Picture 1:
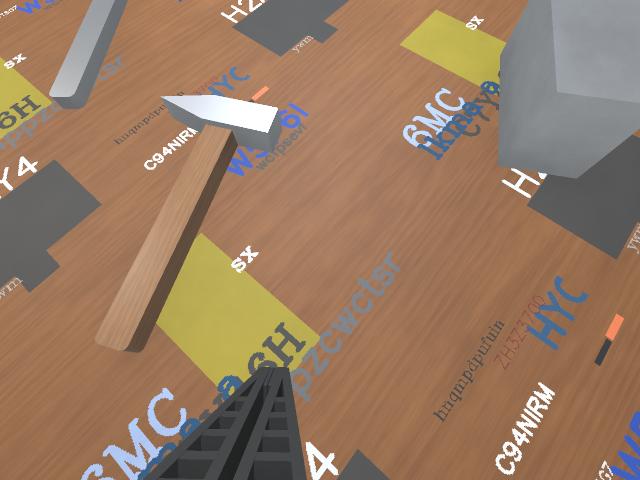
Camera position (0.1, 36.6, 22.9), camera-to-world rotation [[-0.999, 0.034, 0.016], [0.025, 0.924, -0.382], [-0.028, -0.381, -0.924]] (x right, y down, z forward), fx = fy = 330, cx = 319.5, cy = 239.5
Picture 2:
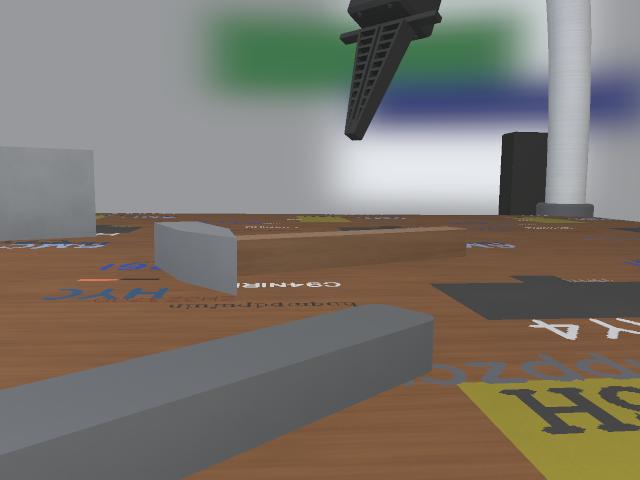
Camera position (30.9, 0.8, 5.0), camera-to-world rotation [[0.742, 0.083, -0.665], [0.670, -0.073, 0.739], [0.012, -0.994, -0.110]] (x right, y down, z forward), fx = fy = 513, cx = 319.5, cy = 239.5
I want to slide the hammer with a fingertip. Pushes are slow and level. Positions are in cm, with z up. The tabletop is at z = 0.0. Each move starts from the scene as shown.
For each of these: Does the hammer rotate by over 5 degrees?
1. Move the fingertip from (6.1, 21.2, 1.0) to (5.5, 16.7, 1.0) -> Yes.
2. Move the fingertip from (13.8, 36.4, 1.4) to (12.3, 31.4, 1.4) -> No.
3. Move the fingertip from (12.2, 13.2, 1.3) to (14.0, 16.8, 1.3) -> Yes.
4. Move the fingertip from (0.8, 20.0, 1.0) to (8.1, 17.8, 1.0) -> No.
